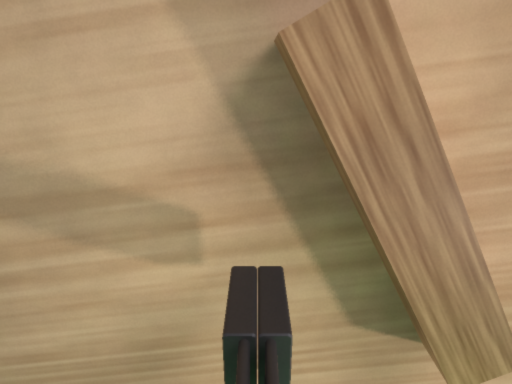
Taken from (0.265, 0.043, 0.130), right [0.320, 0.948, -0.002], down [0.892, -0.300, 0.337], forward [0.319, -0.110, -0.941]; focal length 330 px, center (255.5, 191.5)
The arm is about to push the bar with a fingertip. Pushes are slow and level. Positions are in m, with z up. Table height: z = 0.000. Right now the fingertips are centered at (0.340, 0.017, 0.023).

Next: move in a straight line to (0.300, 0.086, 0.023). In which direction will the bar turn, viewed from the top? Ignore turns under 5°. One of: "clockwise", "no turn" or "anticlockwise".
clockwise
